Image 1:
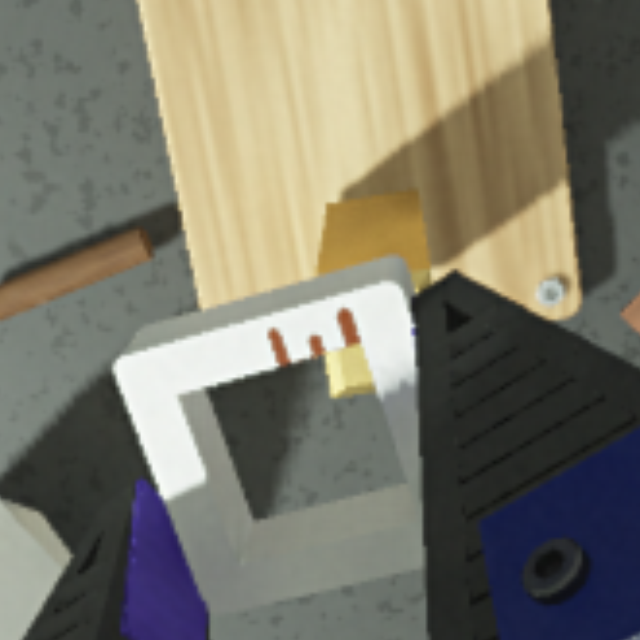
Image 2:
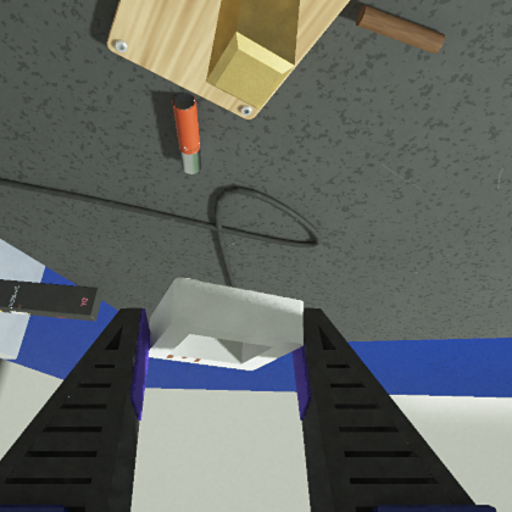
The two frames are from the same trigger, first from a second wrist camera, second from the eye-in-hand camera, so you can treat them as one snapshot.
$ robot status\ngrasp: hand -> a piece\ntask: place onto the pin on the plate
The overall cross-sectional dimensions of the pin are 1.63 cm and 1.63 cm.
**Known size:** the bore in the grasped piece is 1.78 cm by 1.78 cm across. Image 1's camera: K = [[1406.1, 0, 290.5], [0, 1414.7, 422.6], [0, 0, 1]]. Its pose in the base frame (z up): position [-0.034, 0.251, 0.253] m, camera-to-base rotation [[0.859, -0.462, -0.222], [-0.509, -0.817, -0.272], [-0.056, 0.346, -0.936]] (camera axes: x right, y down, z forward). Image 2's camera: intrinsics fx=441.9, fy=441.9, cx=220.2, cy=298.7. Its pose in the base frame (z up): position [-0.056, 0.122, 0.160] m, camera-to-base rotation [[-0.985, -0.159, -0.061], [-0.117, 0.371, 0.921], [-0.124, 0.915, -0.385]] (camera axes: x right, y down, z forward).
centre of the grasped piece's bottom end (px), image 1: (309, 420)
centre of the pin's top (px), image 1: (380, 338)
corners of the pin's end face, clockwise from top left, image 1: (329, 303), (418, 289), (431, 374), (344, 387)
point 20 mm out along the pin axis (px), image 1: (381, 385)
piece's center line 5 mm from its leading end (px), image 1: (303, 439)
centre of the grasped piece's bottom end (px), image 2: (220, 309)
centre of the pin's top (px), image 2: (247, 79)
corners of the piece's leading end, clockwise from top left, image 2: (176, 275), (305, 299), (253, 334), (149, 318)
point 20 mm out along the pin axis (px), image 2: (239, 142)
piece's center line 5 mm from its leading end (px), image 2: (219, 331)
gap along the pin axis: 57.2 mm
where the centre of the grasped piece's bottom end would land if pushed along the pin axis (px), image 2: (246, 116)
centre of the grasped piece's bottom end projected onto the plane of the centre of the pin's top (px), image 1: (328, 274)

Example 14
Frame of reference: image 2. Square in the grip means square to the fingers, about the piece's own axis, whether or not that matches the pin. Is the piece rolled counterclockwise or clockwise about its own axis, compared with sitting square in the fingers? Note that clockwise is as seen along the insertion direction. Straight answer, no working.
clockwise

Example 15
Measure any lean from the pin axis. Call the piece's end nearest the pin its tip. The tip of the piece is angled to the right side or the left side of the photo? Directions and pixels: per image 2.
It is angled to the left side.

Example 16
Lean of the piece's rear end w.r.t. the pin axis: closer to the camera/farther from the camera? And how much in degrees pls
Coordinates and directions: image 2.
farther, 1.0°

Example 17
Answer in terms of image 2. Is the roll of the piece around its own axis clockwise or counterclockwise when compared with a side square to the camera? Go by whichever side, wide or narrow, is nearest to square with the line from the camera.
clockwise

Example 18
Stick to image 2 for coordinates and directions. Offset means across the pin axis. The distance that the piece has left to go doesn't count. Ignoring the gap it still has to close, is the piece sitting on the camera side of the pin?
No

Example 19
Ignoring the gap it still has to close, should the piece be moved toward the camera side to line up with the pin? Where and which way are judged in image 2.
Yes

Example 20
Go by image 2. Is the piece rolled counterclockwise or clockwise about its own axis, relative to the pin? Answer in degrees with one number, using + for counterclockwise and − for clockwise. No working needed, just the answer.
8.0

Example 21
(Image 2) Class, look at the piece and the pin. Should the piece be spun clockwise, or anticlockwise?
clockwise

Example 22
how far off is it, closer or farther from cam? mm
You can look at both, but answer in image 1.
closer, 8.7 mm

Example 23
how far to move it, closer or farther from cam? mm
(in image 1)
farther, 8.7 mm
